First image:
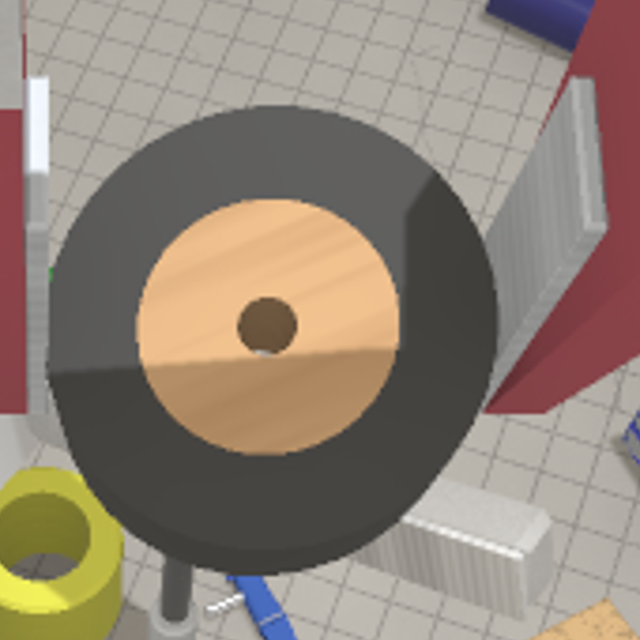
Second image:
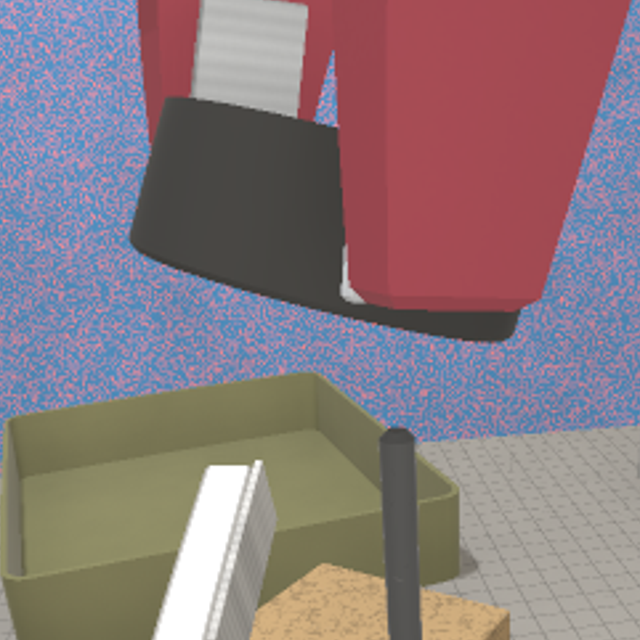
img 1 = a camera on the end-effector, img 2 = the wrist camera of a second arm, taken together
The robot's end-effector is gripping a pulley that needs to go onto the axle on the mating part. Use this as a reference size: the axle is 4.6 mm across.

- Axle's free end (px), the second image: (396, 429)
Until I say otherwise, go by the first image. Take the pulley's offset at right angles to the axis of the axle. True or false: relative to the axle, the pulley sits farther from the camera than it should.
True
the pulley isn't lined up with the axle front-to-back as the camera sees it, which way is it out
back, away from the camera
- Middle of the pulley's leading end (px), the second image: (320, 287)
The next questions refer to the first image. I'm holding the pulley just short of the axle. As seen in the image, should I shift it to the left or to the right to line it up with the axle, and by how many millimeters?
To the left, 6.9 mm
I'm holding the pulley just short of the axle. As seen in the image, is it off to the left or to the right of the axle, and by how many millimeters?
To the right, 6.9 mm
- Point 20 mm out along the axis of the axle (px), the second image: (392, 268)
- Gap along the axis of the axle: 17.2 mm
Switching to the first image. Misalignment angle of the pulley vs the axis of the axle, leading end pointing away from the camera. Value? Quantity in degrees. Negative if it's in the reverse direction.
18
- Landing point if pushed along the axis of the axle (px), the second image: (327, 421)
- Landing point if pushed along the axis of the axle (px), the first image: (244, 455)
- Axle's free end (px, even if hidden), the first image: (185, 494)
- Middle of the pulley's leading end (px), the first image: (257, 377)
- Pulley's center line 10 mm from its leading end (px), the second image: (342, 208)
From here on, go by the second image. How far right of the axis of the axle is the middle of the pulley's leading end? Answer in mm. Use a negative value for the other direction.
-8.6
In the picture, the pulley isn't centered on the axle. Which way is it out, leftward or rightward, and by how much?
Leftward, 8.6 mm
